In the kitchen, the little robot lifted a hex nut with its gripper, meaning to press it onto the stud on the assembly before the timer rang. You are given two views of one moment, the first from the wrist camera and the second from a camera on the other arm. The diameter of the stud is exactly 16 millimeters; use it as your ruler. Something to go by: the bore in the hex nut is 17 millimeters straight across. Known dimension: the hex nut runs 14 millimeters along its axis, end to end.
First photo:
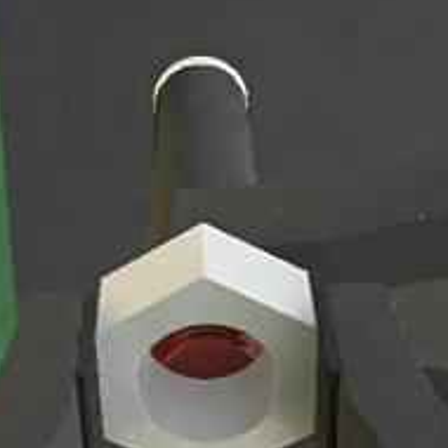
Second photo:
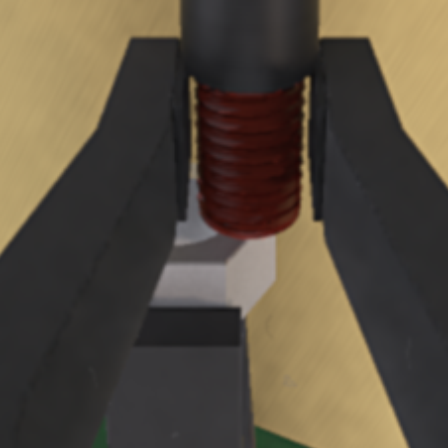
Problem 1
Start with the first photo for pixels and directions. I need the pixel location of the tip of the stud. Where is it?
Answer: (210, 392)

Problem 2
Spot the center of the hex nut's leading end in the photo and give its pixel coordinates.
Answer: (205, 324)

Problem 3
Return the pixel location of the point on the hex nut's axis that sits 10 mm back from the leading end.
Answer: (207, 368)

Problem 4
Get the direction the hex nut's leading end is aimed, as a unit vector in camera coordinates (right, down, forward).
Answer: [0.01, -0.51, 0.86]

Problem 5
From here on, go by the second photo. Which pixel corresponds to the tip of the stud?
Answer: (249, 209)

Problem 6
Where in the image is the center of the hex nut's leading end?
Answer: (178, 209)

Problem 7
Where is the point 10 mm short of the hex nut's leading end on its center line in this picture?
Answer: (180, 262)

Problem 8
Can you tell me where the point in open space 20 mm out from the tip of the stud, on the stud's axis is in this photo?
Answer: (249, 311)

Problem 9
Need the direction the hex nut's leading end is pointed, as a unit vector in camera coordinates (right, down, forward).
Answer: [0.00, -0.88, -0.47]

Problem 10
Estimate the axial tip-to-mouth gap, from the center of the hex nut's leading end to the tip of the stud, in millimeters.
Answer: 0.2

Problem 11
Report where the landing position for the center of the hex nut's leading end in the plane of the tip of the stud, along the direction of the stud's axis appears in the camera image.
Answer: (178, 208)

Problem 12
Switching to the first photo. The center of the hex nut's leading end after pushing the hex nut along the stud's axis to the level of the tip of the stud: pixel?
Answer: (205, 324)

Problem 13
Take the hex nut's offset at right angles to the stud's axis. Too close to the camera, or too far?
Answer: Too close.

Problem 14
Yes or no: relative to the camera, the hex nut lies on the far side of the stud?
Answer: No

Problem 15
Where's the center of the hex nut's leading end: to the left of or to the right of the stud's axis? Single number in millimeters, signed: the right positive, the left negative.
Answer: -0.3

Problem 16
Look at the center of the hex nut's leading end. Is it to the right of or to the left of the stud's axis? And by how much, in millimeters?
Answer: 0.3 mm left

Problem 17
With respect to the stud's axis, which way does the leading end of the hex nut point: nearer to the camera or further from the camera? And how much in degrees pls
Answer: 0 degrees
